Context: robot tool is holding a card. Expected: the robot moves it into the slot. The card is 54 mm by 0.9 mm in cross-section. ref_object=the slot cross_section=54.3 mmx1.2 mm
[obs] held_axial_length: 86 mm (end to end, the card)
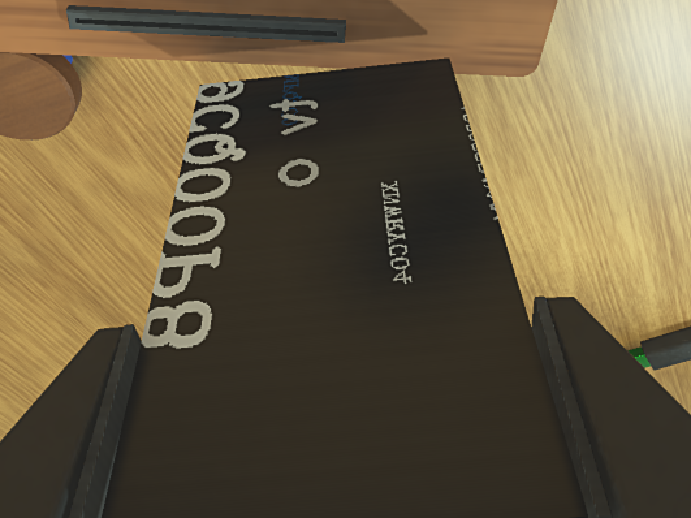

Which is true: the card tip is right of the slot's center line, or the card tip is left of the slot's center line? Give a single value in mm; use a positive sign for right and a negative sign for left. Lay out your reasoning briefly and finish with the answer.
Tip at (323, 72), slot at (207, 27)
Gap along the axis ≈ 2.3 mm
Pushed straight in, it lands at (323, 66)
Its miss has a component of 119.9 px right
Scale that way ≈ 4.7 px/mm
Offset = 119.9 / 4.7 = 25.5 mm
=> 25.5

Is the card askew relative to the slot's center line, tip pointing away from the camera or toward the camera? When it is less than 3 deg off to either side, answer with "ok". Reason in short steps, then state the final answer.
If it were straight, the card would be seen about 36° from end-on
It's seen about 36° from end-on
Its tail end leans 36 - 36 = 0°
=> ok

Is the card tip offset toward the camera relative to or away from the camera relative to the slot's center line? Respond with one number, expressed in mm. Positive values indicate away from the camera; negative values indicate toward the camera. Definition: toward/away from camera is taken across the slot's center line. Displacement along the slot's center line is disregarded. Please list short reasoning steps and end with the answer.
Tip at (323, 72), slot at (207, 27)
Gap along the axis ≈ 2.3 mm
Pushed straight in, it lands at (323, 66)
Its miss has a component of 23.8 px away from the camera
Scale that way ≈ 3.88 px/mm
Offset = 23.8 / 3.88 = 6.1 mm
=> 6.1

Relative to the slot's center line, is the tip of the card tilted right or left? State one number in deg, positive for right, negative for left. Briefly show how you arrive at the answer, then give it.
Tip at (323, 72)
50 mm back along its center line: (329, 264)
If it were straight, that would be at (324, 264)
The difference has a component of 5.0 px right
At about 6.49 px/mm, that's 5.0 / 6.49 = 0.8 mm
Its tail end leans asin(0.8 / 50) = 1° that way, so its tip points left
=> -1

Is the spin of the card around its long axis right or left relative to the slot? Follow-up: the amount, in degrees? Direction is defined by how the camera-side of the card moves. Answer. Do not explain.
left, 10 deg

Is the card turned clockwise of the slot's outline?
No.
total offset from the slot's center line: 26.2 mm
